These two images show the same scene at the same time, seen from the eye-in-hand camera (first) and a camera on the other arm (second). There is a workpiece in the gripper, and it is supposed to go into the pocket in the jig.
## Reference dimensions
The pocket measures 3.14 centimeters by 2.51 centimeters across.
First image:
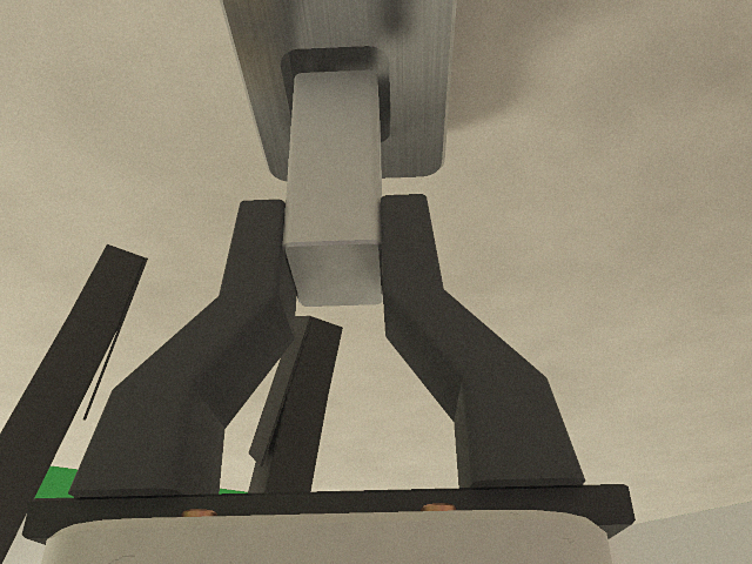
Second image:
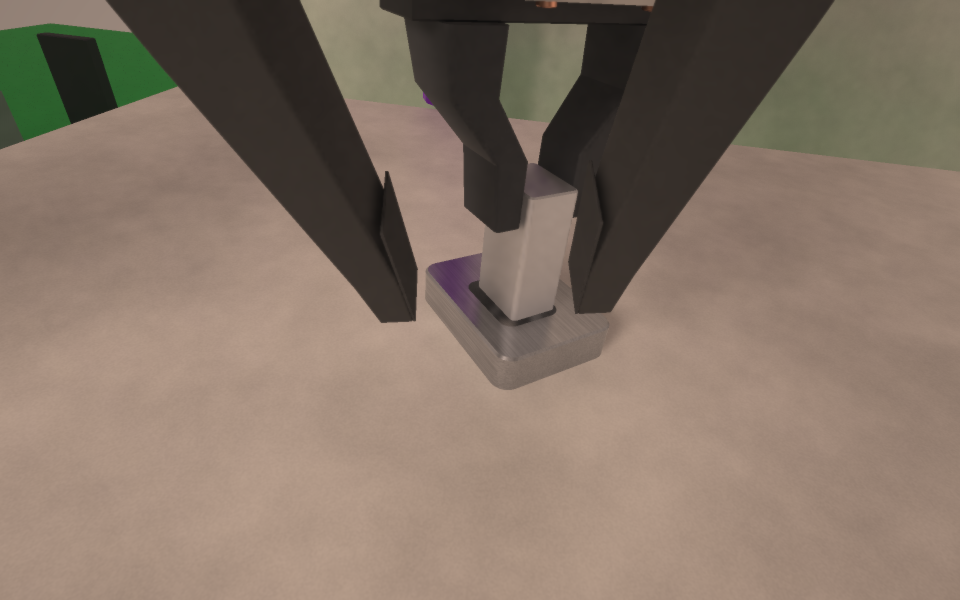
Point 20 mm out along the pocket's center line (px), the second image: x=517, y=253
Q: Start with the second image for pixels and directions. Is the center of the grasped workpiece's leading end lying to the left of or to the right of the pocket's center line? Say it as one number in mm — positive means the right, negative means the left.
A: 1.4
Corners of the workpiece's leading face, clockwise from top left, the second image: x=478, y=286, x=517, y=276, x=552, y=309, x=512, y=321
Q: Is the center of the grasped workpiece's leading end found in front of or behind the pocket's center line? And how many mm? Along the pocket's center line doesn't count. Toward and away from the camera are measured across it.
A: In front, 1.5 mm
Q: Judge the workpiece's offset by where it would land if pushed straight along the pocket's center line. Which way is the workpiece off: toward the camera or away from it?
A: Toward the camera, 1.5 mm.
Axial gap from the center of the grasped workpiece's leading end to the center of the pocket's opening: 1.4 mm
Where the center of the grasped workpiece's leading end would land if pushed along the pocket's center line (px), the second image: x=514, y=300
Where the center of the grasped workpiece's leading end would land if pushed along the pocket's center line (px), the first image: x=340, y=106
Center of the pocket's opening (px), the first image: x=339, y=100
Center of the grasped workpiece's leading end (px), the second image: x=515, y=297
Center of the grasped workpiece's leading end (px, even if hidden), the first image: x=340, y=110
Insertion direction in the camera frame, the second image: [-0.08, 0.81, 0.58]
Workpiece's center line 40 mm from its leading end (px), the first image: x=337, y=246
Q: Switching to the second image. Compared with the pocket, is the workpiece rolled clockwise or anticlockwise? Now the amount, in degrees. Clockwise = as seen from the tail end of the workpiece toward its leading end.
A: 0°
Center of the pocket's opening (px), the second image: x=511, y=297
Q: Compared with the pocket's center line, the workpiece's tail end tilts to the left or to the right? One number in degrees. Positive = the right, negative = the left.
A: 0
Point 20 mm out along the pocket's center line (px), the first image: x=337, y=162
